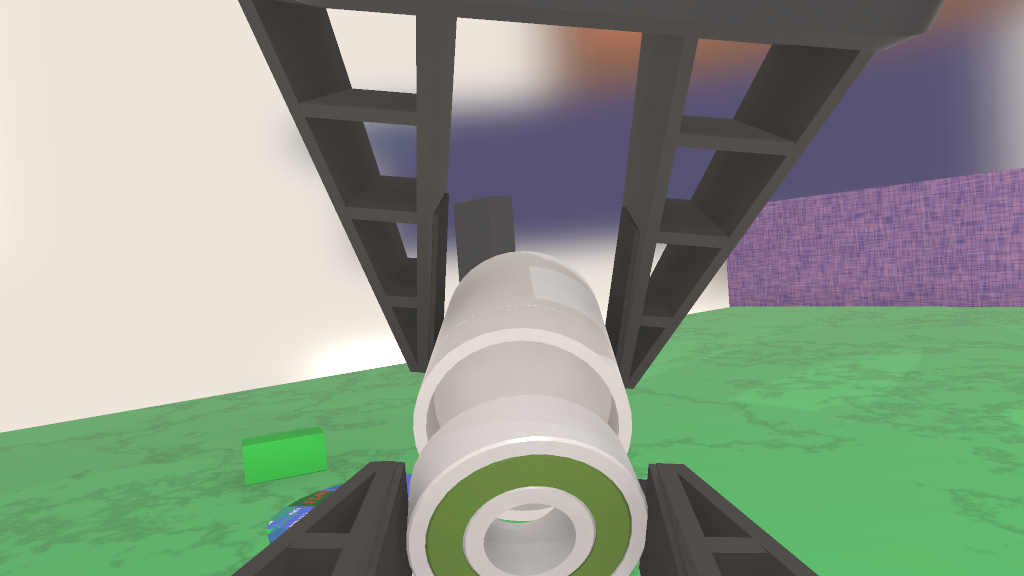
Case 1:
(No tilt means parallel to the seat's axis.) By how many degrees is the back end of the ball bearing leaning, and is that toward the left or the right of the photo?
7°, toward the right.

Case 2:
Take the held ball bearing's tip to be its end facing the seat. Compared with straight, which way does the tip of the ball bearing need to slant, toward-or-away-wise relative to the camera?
Away from the camera

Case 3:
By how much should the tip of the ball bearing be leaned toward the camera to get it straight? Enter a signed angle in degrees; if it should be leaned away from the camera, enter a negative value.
-4°

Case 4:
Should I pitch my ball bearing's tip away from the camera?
Yes.
